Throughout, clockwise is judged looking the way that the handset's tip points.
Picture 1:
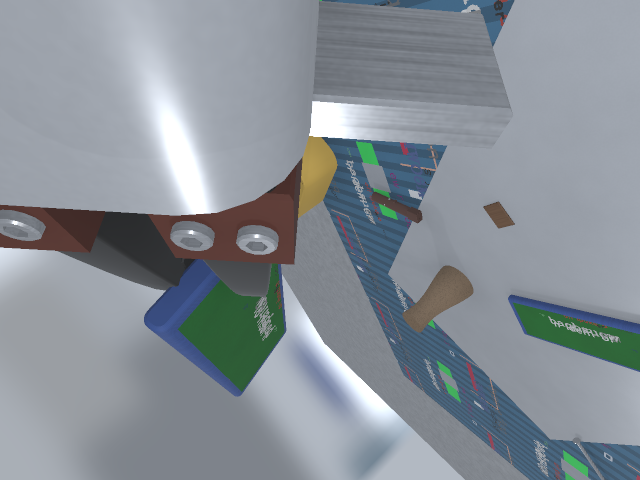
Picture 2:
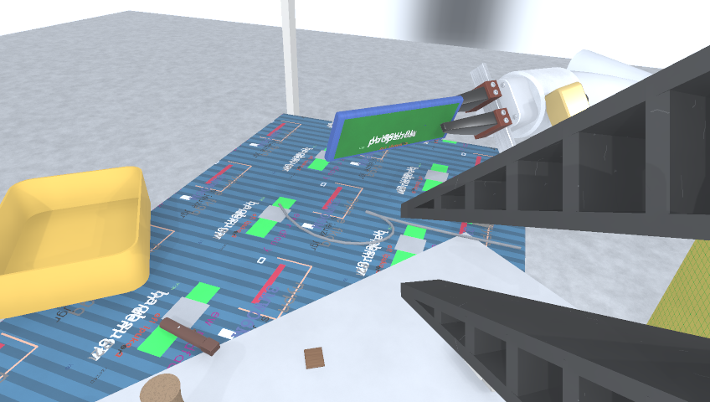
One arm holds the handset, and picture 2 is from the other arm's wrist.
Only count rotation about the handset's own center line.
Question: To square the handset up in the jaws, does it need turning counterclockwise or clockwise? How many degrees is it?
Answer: 31° counterclockwise

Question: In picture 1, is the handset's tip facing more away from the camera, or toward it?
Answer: Away

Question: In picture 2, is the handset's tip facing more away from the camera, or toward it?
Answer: Toward
